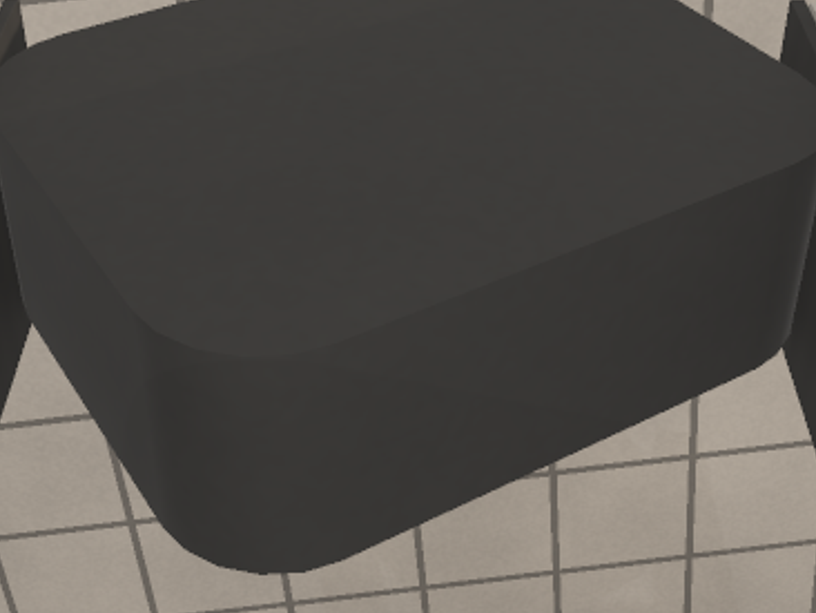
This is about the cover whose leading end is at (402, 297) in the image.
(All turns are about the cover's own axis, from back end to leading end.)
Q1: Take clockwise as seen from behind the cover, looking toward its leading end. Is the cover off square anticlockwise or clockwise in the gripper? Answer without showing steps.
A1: anticlockwise
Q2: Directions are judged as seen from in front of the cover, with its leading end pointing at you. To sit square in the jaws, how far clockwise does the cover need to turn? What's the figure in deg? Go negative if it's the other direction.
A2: -32
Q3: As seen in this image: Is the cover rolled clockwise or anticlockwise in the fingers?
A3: anticlockwise
